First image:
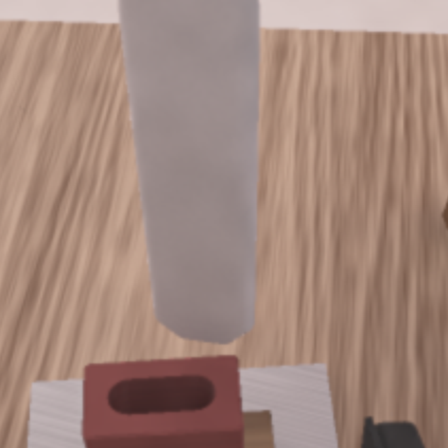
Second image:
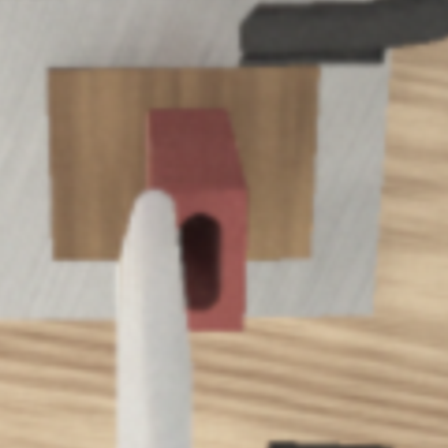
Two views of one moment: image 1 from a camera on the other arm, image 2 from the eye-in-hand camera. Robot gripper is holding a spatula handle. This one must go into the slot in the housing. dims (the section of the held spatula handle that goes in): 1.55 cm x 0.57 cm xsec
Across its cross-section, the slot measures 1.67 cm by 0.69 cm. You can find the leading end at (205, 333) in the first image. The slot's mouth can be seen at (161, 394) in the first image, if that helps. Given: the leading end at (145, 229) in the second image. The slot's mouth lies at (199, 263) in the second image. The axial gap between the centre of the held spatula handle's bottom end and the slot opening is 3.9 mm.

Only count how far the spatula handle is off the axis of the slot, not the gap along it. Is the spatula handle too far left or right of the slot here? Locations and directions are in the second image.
left
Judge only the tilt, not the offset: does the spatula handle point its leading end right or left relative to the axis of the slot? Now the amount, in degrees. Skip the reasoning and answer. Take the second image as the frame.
0.4° left
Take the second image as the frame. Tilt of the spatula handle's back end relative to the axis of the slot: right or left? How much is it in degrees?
0.4° right
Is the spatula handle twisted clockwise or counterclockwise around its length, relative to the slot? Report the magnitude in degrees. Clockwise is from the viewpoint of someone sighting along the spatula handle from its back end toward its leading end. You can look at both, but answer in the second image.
14.6° clockwise
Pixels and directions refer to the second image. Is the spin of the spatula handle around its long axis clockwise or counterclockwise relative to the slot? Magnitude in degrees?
14.6° clockwise
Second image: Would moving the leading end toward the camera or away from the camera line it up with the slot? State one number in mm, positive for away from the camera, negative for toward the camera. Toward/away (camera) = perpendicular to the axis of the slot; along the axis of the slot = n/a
8.0
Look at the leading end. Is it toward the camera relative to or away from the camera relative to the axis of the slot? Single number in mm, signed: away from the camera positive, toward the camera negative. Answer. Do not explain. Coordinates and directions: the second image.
-8.0
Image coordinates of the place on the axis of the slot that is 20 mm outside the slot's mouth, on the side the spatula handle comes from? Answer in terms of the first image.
(149, 306)
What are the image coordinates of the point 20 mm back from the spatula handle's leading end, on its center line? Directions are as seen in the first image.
(200, 238)
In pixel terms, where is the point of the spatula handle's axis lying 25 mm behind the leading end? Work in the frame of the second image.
(148, 300)
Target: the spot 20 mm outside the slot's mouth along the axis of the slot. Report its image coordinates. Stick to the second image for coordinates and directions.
(207, 321)
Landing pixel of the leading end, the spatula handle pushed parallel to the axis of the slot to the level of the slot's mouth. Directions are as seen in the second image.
(144, 219)
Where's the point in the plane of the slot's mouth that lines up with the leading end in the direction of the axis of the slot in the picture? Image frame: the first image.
(206, 349)
